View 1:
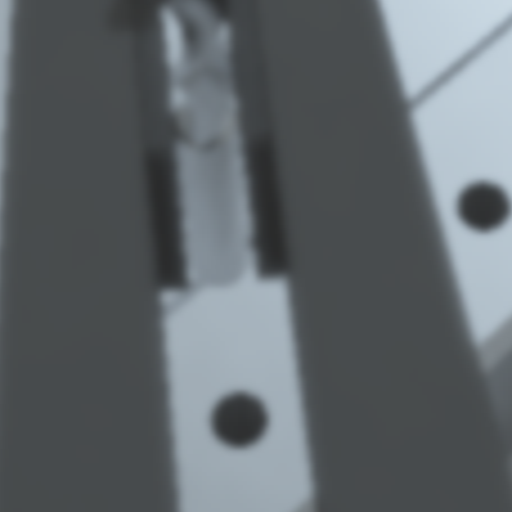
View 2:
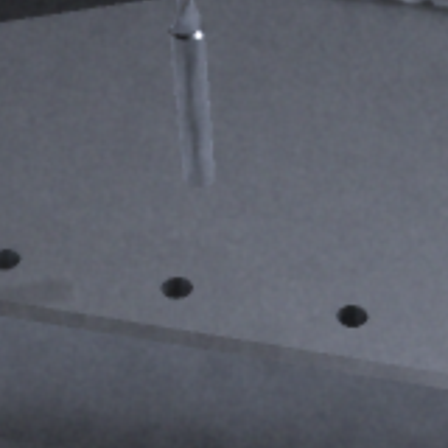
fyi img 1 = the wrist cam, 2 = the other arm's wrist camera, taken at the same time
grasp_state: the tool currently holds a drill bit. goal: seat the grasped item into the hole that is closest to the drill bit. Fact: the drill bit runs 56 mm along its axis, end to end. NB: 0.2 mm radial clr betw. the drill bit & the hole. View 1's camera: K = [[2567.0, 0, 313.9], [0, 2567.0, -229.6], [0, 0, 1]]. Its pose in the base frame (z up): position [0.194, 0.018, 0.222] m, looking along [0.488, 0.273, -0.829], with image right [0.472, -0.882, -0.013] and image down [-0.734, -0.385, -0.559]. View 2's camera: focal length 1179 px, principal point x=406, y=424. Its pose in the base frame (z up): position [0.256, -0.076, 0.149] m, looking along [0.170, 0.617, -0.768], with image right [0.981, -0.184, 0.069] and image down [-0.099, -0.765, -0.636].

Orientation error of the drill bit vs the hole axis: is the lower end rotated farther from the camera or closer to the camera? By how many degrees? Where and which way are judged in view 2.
0.0 deg
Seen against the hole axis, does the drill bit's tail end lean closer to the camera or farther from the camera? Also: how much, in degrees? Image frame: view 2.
0.0 deg
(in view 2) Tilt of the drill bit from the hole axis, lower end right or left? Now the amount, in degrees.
0.0 deg
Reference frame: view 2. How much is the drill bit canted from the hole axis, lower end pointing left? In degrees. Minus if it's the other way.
0.0
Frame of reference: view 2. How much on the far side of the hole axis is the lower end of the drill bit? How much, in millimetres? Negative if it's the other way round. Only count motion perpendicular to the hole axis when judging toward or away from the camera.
3.7
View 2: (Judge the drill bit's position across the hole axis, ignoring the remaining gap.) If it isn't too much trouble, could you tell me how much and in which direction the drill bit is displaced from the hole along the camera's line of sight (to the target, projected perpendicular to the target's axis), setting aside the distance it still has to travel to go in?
3.7 mm away from the camera
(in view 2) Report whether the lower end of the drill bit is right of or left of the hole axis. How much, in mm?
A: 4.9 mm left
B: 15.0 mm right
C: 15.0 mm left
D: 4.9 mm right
D
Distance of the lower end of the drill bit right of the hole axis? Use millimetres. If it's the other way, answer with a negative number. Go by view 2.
4.9
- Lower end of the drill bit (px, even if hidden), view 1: x=220, y=263
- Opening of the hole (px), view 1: x=239, y=419
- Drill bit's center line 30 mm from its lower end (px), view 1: x=200, y=85
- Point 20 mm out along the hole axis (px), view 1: x=229, y=326
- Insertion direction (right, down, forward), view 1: [0.01, 0.56, 0.83]
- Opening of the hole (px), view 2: x=177, y=287
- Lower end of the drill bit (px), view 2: x=199, y=180
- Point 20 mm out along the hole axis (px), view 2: x=165, y=186
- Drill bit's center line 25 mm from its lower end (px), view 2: x=186, y=28
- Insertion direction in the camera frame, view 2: [-0.07, 0.64, 0.77]
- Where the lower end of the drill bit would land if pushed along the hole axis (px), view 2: x=206, y=269
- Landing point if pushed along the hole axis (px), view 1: x=229, y=349
